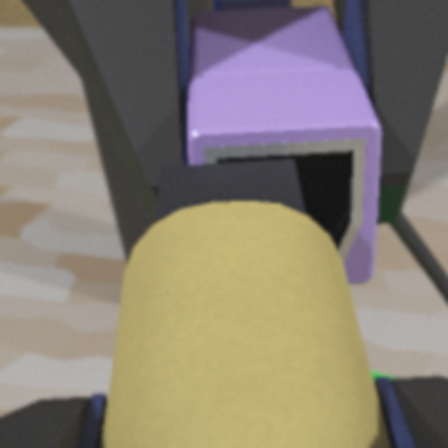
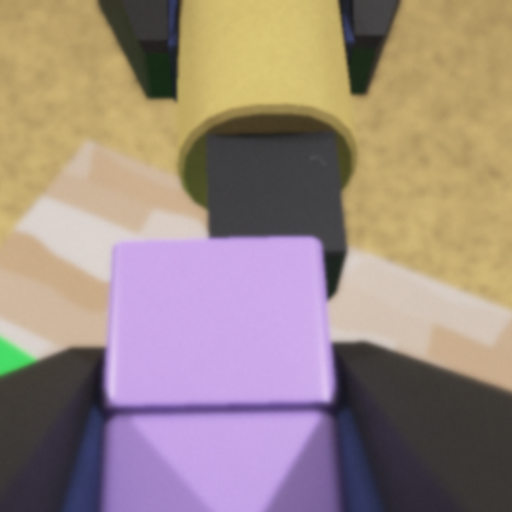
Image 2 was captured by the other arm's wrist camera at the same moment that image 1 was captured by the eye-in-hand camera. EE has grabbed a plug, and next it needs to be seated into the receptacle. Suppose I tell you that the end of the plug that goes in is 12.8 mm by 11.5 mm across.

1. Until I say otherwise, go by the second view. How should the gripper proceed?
Shift the plug 5.6 mm to the left. Then slide it straight in.
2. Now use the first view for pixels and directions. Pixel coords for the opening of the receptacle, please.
[286, 213]
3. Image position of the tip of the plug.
[230, 218]
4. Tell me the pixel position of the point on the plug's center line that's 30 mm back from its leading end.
[241, 390]
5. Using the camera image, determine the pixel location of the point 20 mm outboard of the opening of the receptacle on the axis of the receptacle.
[303, 315]
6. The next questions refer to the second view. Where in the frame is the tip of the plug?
[274, 290]
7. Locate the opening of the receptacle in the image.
[217, 291]
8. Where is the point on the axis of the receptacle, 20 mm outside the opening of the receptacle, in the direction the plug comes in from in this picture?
[214, 139]
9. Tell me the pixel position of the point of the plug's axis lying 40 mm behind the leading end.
[257, 15]
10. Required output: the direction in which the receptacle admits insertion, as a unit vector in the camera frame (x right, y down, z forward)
[0.02, 0.91, -0.40]
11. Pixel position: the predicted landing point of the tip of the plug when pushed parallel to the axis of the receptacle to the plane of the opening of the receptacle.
[274, 291]
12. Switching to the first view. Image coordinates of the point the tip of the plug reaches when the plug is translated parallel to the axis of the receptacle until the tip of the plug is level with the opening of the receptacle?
[230, 217]
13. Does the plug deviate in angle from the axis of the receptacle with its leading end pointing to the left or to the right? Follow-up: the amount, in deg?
0°
